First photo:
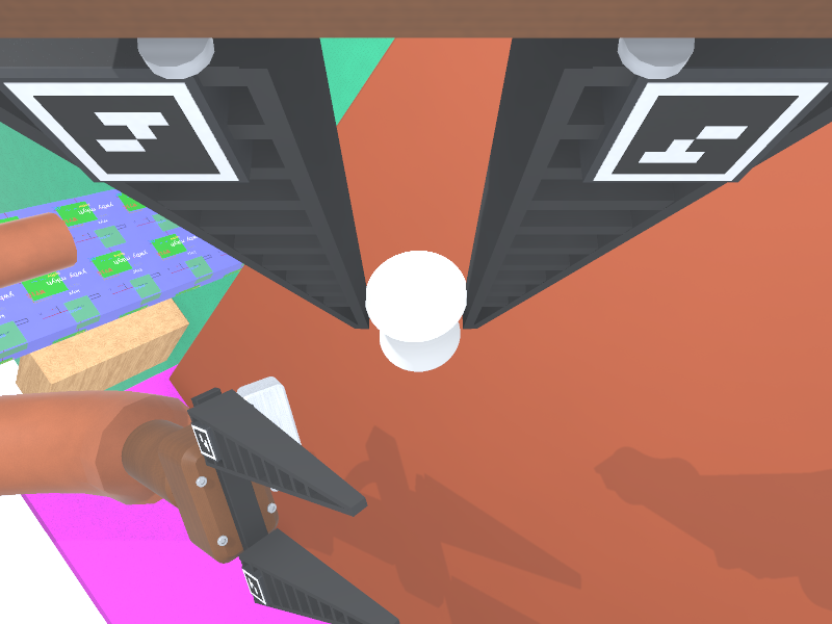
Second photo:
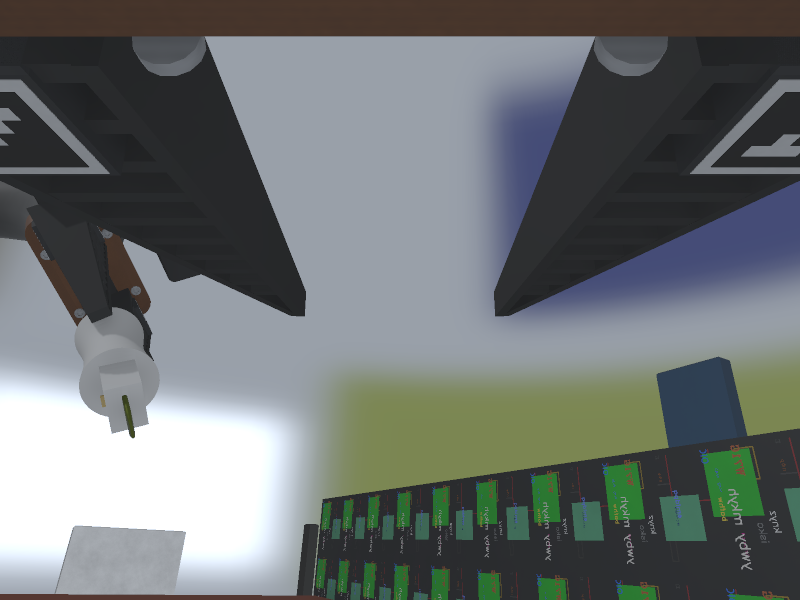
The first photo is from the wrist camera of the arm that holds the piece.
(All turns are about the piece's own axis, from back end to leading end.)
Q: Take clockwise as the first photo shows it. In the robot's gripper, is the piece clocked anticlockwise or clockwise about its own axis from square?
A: anticlockwise
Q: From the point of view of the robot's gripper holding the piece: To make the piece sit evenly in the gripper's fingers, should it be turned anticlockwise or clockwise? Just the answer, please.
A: clockwise
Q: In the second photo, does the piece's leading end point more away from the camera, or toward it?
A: toward
